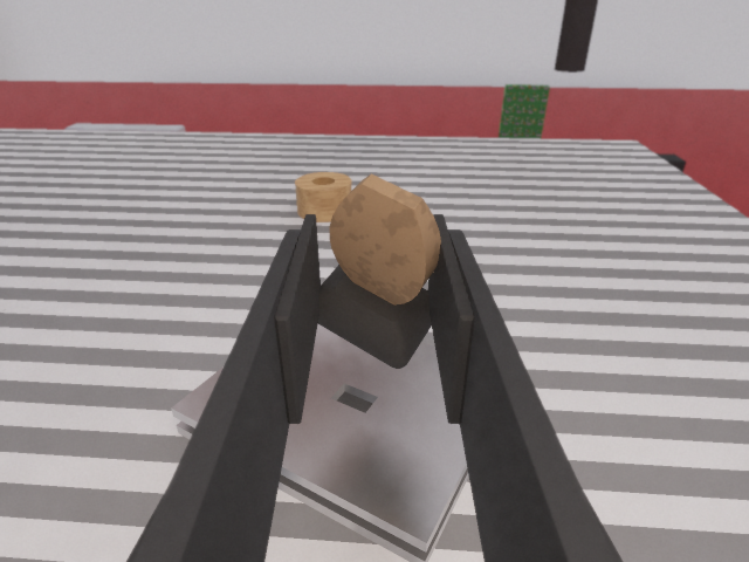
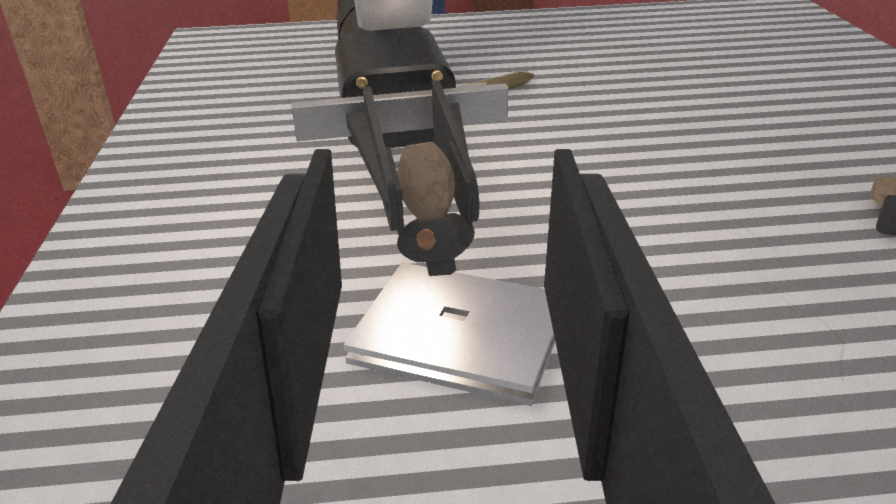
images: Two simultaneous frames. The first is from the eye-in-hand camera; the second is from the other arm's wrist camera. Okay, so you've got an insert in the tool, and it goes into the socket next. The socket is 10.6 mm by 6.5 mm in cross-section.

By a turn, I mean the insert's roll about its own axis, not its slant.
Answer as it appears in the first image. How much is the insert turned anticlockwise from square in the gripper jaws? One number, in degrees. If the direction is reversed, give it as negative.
-31.3
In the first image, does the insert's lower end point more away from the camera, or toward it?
Away
